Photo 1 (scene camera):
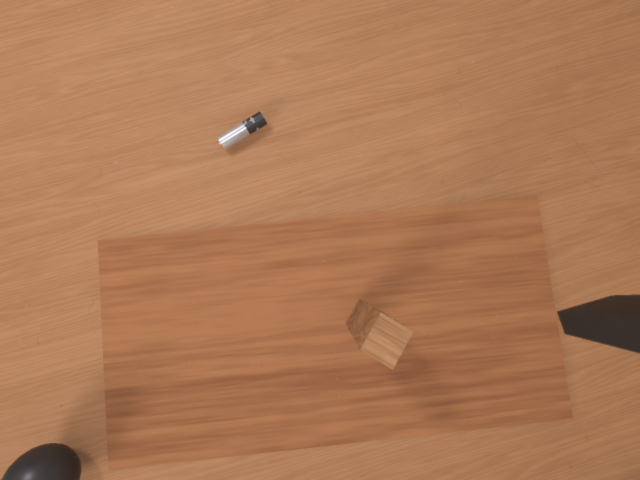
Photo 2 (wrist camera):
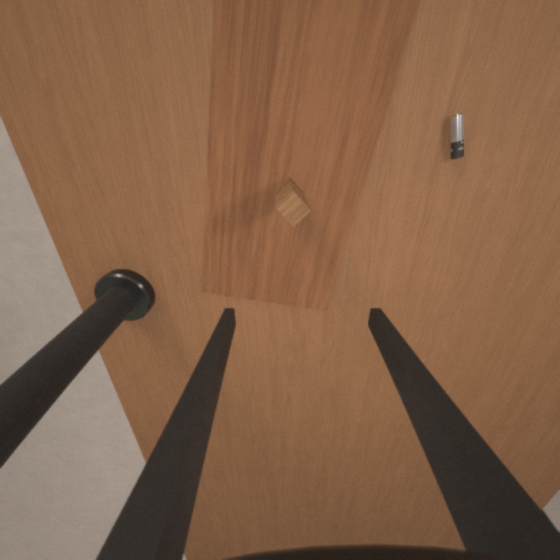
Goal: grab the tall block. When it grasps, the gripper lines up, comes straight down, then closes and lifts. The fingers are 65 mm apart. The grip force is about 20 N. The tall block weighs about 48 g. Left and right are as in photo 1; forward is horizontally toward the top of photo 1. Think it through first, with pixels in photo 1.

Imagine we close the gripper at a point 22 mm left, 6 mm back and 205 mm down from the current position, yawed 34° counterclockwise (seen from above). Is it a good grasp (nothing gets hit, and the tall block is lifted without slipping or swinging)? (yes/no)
Open fingertips: [333, 306] and [400, 364]
Their height above the table: 80 mm
Way in: clear.
The fingers overlap it by 42 mm from their tips.
Width at the pads: 26 mm
Once gripped, the pads press on it head-on.
Weight: about 48 g
Center of mass: [372, 326], 9 mm horizontally from the middle of where it's gripped
The pads can hold that.
Answer: yes
